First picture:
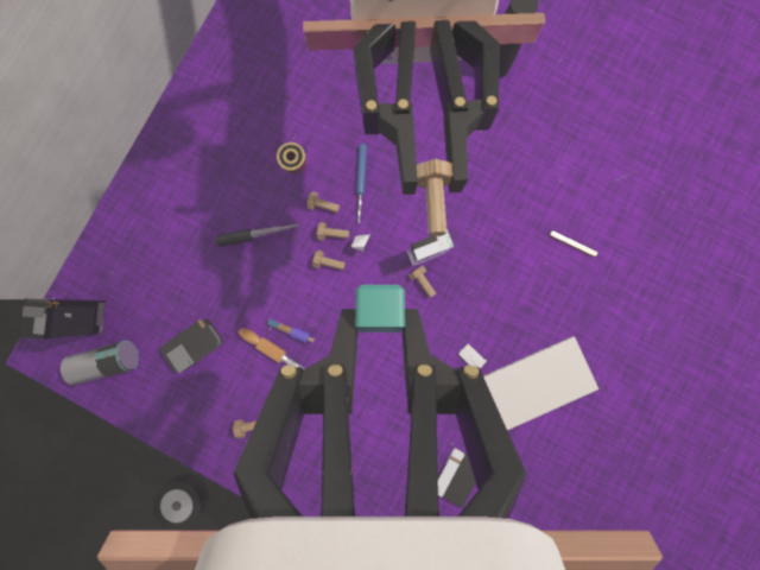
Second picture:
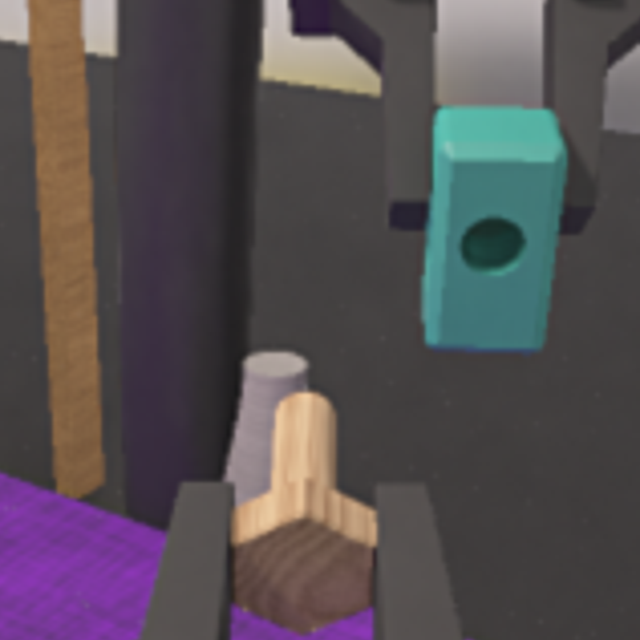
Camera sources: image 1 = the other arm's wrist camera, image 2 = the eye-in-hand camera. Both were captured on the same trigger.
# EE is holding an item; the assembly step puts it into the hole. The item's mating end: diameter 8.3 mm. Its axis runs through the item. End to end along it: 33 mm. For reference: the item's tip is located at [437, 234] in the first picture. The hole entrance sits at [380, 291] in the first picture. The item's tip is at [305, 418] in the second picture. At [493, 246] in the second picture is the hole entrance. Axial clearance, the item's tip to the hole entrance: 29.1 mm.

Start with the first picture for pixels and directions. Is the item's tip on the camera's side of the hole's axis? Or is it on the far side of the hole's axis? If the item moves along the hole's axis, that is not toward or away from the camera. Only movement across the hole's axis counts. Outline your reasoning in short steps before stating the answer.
The first picture: tip at [437, 234], hole at [380, 291]
The second picture: tip at [305, 418], hole at [493, 246]
Let g be the gap along the axis, d the offset away from the first picture's camera, and s the offset to the right in the first picture
s ≈ 25.4 mm
In the first picture it looks 26.5 mm out along the axis: 0.99 g - 0.17 d + 0.01 s = 26.5
In the second picture it looks 18.8 mm out along the axis: 0.45 g + 0.85 d - 0.27 s = 18.8
Solving: g = 29.1 mm, d = 14.8 mm
=> far side
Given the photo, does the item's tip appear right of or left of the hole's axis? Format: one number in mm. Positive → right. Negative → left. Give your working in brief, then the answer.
Tip at [437, 234], hole at [380, 291]
Gap along the axis ≈ 29.1 mm
Pushed straight in, it lands at [439, 295]
Its miss has a component of 58.4 px right
Scale that way ≈ 2.3 px/mm
Offset = 58.4 / 2.3 = 25.4 mm
=> +25.4
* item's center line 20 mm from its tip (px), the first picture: [434, 193]
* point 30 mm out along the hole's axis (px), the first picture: [380, 223]
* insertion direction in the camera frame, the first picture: [0.00, 0.98, -0.18]
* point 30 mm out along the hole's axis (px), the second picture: [509, 349]
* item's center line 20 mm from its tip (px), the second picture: [303, 507]
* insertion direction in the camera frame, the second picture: [0.06, -0.53, 0.84]
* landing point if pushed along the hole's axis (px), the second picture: [314, 314]
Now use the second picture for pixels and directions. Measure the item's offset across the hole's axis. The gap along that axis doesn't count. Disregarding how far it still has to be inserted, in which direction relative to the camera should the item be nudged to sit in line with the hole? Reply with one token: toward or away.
toward
